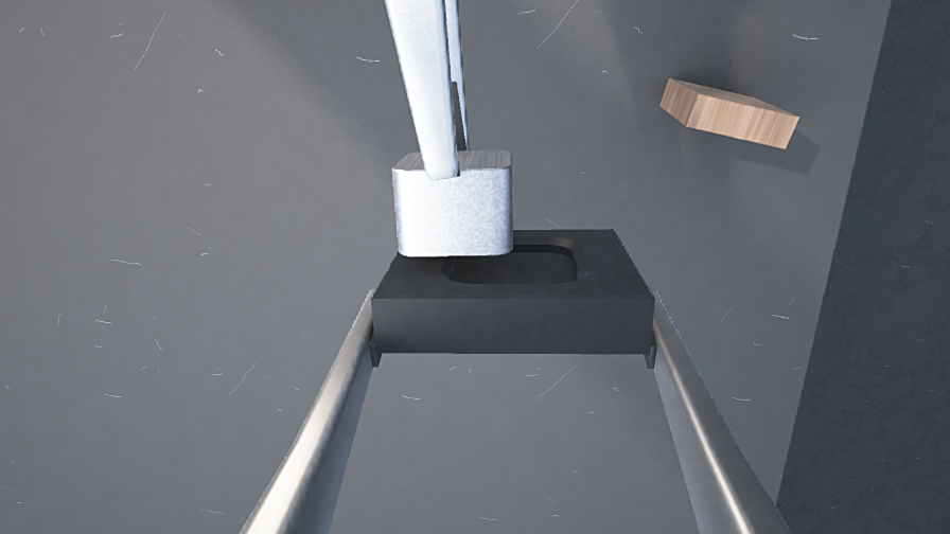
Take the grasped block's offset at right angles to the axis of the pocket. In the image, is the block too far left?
Yes
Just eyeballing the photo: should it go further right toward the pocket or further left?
It should go further right.
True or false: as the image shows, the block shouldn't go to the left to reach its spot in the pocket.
True
